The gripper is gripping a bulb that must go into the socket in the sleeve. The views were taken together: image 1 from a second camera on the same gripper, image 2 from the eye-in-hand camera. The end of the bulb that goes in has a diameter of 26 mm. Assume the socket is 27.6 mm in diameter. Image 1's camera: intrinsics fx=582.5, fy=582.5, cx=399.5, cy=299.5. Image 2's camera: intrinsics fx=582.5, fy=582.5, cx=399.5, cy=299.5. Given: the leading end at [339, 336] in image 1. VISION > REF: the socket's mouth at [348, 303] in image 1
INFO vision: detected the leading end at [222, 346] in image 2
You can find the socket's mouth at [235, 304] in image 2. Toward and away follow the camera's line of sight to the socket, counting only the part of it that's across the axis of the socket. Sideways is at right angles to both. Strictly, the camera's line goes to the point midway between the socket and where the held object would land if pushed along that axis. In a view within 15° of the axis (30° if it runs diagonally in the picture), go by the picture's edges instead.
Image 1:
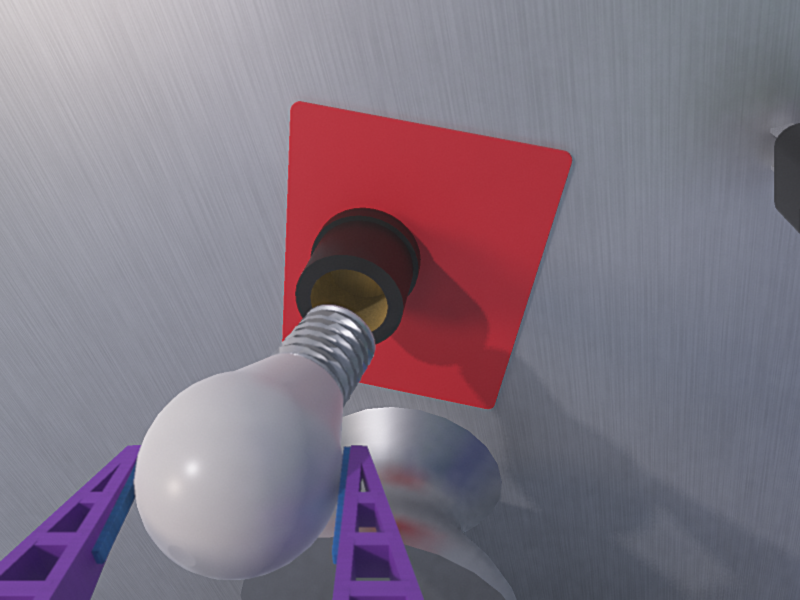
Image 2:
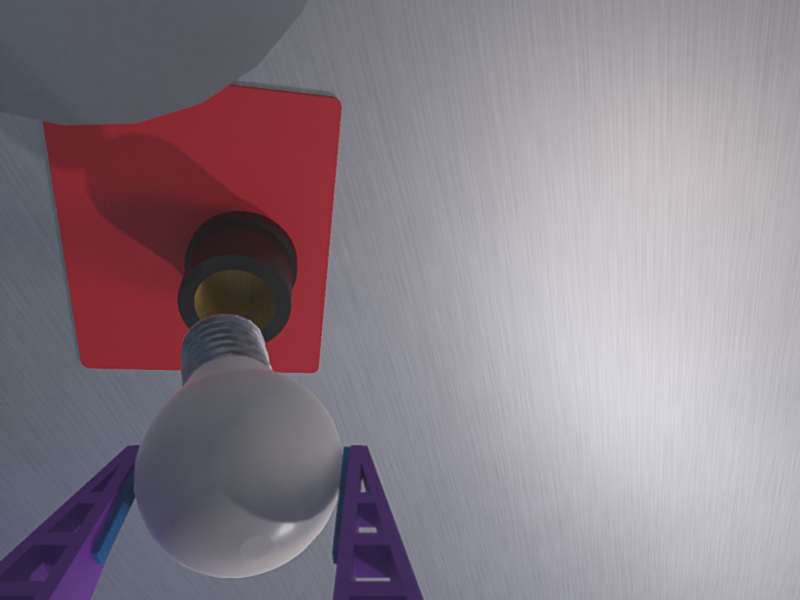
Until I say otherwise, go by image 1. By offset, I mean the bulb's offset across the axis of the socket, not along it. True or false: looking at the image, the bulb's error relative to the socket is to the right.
True
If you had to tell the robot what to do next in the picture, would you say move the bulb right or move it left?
I'd say move it left.
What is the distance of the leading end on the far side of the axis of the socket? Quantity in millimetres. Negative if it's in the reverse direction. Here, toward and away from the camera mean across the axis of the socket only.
-2.8
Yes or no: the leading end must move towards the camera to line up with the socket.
No
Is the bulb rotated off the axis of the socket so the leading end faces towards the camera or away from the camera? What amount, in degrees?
5 deg towards
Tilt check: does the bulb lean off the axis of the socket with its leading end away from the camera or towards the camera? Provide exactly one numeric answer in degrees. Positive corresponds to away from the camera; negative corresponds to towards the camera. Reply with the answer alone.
-5
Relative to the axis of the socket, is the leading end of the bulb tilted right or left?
Right
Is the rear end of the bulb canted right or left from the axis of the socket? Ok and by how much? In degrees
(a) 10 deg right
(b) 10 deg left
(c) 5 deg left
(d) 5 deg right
b
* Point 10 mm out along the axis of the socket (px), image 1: [342, 319]
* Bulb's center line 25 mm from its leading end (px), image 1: [302, 387]
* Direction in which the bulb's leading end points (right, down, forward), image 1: [0.34, -0.53, 0.78]
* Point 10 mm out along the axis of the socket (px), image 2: [232, 319]
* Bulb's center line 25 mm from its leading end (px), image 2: [230, 392]
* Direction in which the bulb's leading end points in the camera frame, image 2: [-0.34, -0.46, 0.82]
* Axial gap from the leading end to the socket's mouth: 22.4 mm
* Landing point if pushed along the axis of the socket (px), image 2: [229, 310]
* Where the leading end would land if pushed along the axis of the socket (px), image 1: [354, 298]
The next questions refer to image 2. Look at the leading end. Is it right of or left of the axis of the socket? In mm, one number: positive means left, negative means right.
1.5
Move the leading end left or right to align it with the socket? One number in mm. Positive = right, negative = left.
1.5
